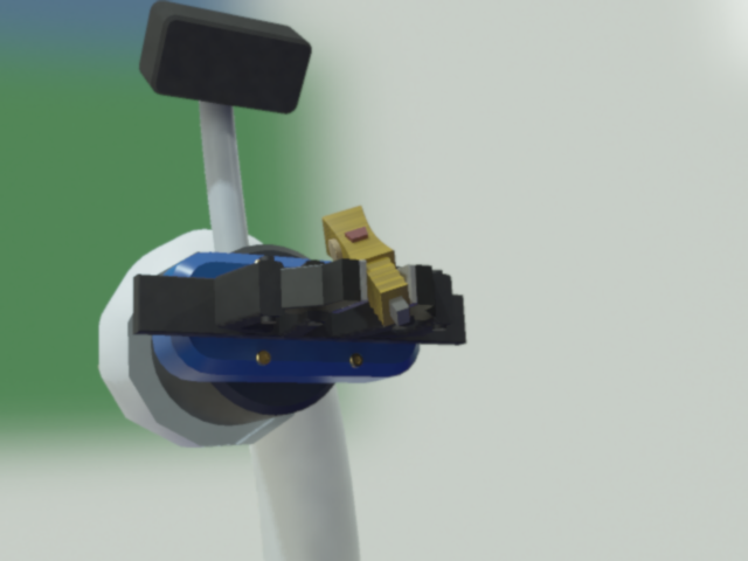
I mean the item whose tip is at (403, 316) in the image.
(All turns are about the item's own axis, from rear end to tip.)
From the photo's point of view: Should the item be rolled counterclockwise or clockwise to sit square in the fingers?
clockwise

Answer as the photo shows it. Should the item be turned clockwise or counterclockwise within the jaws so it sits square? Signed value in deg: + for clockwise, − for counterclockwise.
25
